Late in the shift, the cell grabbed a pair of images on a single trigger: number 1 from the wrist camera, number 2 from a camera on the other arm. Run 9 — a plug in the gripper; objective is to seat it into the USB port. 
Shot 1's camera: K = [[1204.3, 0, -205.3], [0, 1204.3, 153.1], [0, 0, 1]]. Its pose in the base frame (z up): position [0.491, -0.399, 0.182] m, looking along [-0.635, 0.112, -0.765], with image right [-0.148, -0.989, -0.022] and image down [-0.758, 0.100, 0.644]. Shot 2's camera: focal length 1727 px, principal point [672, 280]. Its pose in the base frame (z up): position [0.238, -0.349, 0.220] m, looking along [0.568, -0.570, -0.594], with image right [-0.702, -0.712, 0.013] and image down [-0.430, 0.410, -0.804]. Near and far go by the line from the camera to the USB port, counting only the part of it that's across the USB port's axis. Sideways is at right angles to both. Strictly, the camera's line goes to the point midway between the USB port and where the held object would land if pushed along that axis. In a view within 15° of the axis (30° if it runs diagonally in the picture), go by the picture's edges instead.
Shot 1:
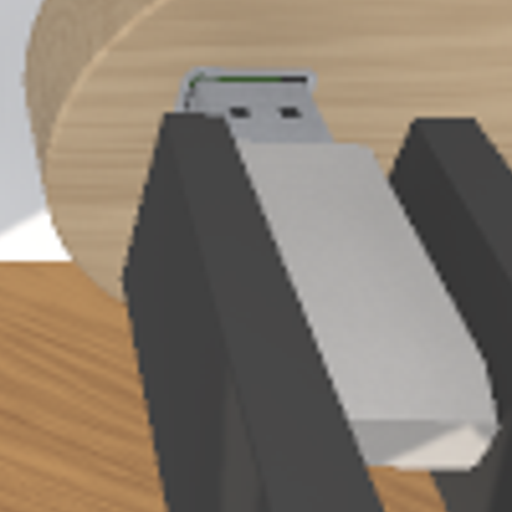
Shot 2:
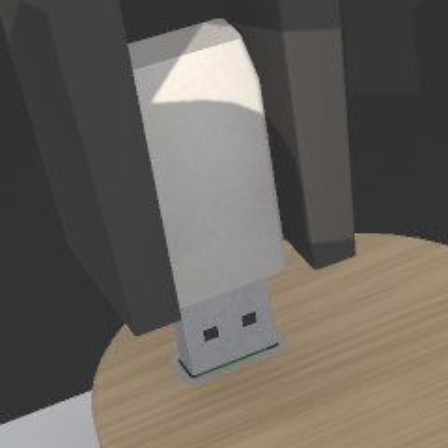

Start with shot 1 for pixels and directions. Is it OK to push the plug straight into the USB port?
Yes. It's lined up and straight, so push it straight in.
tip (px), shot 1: [245, 96]
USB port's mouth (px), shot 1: [245, 94]
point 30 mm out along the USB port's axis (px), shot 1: [332, 295]
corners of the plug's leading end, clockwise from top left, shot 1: [194, 78], [305, 80], [294, 113], [185, 111]
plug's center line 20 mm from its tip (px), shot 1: [299, 221]
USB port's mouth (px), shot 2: [228, 352]
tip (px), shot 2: [229, 351]
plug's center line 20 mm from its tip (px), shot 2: [206, 227]
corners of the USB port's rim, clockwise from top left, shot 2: [176, 359], [264, 325], [280, 345], [191, 379]
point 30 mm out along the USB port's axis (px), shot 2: [194, 160]
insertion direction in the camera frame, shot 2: [-0.01, 0.80, 0.59]
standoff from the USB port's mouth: 0.2 mm
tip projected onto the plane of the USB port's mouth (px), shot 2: [229, 352]
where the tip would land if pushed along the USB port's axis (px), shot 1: [244, 95]
